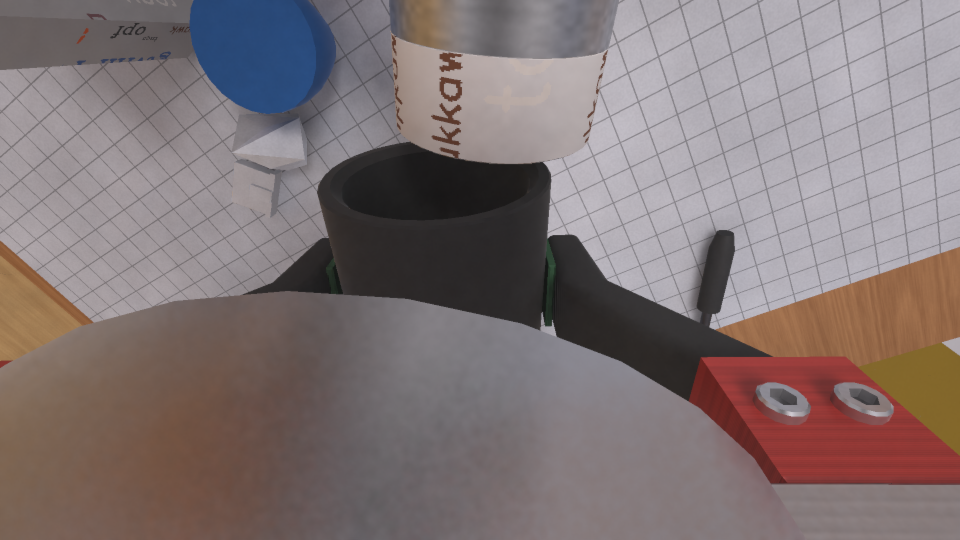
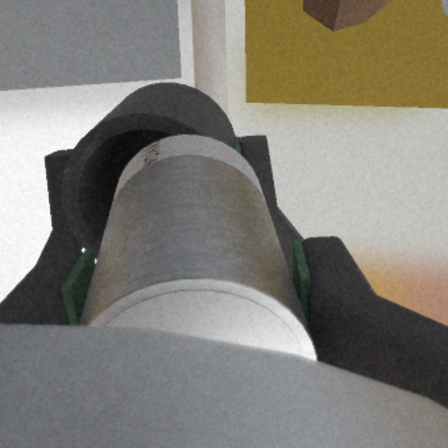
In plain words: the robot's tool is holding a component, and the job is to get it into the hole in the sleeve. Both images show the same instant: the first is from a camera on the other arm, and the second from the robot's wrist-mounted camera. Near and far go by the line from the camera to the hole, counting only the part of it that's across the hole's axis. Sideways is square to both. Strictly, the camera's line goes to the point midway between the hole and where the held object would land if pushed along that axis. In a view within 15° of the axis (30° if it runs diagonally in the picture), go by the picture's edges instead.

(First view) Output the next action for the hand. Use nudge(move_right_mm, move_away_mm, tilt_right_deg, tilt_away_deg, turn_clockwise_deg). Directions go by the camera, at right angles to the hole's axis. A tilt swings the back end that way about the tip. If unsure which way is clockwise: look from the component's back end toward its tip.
nudge(-10.6, -0.5, -5, 4, 0)
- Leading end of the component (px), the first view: (493, 126)
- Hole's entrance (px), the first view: (435, 172)
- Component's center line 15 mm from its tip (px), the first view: (500, 28)
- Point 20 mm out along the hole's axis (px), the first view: (425, 50)
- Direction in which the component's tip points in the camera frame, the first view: [-0.06, 0.79, 0.61]
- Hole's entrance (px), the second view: (149, 203)
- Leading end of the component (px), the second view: (190, 207)
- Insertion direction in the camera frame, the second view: [-0.02, -0.47, 0.88]
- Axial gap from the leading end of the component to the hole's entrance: 7.8 mm
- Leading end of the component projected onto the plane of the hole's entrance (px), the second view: (192, 196)
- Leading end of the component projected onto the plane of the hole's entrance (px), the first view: (493, 169)
